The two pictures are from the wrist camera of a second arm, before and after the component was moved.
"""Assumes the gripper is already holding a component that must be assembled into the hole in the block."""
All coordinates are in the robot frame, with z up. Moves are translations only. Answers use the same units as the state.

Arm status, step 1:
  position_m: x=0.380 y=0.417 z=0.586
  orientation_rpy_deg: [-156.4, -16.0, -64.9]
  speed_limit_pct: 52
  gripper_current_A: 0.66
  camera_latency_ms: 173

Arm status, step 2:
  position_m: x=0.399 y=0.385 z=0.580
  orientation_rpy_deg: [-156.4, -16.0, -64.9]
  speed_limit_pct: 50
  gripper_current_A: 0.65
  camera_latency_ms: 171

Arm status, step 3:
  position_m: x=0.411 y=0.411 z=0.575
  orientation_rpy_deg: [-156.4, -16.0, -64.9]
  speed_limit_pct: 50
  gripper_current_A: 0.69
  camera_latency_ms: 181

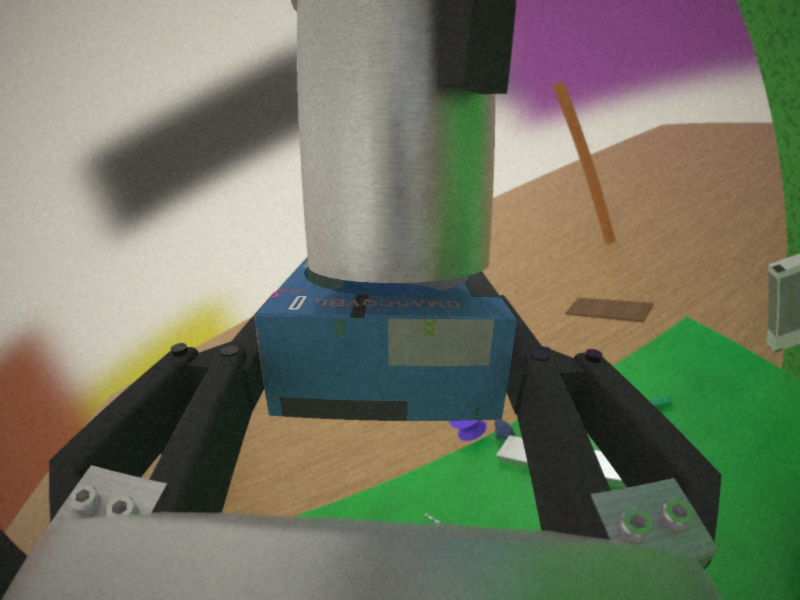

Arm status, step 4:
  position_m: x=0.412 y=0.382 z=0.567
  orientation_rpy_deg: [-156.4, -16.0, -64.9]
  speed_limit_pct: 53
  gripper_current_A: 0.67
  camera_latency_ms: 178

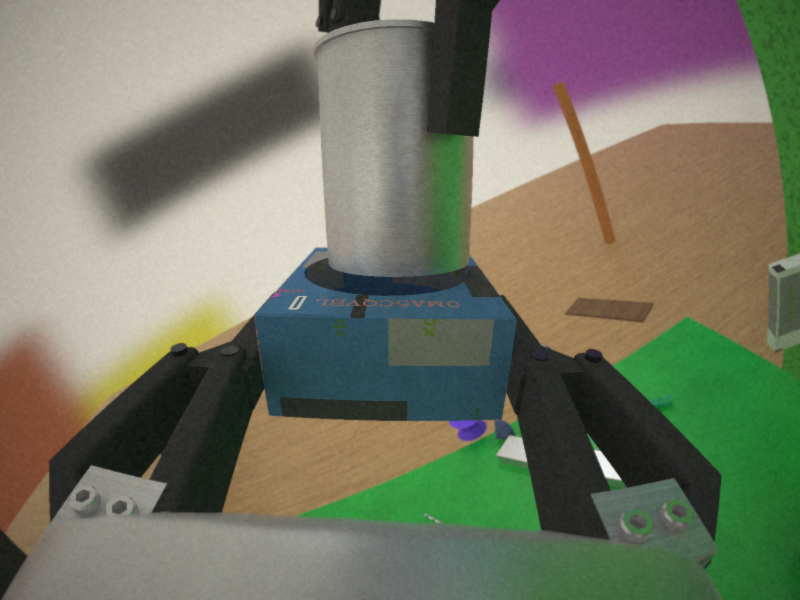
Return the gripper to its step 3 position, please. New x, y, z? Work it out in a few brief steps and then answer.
Now at x=0.412 y=0.382 z=0.567
Move by x=-0.001 y=0.029 z=0.008
x: 0.412 - 0.001 = 0.411
y: 0.382 + 0.029 = 0.411
z: 0.567 + 0.008 = 0.575
So: x=0.411 y=0.411 z=0.575
